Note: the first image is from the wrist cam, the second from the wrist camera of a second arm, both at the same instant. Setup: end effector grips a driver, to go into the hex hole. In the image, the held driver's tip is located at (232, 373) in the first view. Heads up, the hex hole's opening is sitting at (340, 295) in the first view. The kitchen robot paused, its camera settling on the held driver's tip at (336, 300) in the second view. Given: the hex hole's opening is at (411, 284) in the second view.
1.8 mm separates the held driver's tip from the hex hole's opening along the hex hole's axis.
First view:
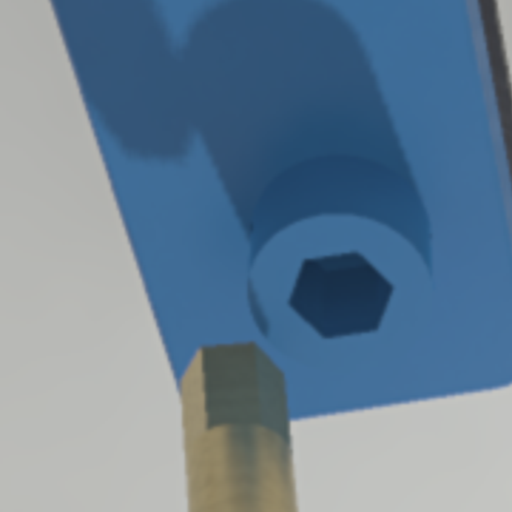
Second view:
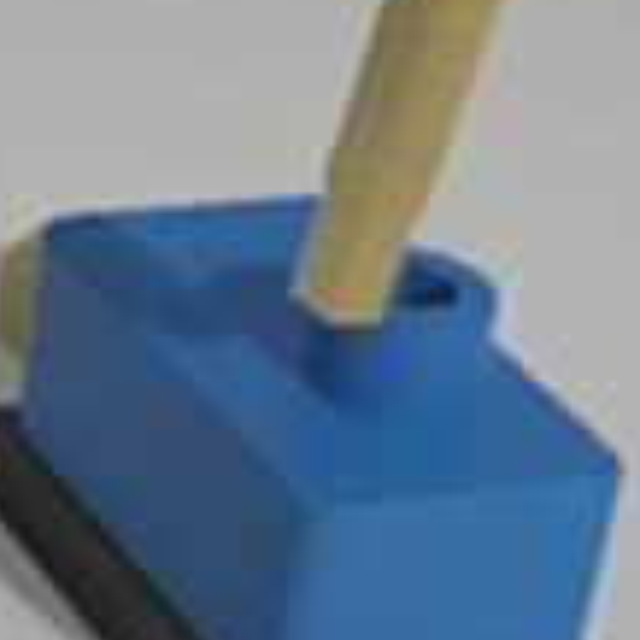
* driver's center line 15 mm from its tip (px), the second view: (394, 136)
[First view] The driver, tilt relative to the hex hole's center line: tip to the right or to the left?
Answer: left
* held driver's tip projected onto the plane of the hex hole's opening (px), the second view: (332, 321)
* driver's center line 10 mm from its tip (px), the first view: (239, 461)
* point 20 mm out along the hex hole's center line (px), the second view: (457, 50)
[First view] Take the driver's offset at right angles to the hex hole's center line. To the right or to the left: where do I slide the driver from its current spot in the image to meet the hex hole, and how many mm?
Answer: To the right, 8.4 mm
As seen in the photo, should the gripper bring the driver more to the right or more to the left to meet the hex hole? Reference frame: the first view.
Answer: It should bring it more to the right.
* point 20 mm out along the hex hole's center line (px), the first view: (339, 446)
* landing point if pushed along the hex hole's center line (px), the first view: (232, 360)
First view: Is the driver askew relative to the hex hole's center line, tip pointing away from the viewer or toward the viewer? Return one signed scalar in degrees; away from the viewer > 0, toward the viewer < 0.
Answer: -8.0
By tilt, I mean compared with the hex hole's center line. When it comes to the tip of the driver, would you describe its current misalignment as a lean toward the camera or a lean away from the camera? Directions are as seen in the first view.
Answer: Toward
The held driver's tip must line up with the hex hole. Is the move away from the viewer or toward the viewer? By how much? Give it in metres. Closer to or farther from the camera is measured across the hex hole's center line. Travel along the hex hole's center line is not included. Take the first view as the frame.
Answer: 0.0068 m toward
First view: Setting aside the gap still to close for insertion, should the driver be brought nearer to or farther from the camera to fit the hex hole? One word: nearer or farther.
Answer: nearer
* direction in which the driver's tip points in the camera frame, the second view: [-0.30, 0.70, 0.65]
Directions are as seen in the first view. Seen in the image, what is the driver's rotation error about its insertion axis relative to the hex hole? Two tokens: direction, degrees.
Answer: clockwise 8.1
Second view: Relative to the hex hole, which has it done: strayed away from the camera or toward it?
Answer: toward
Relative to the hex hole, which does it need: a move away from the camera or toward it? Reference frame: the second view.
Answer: away
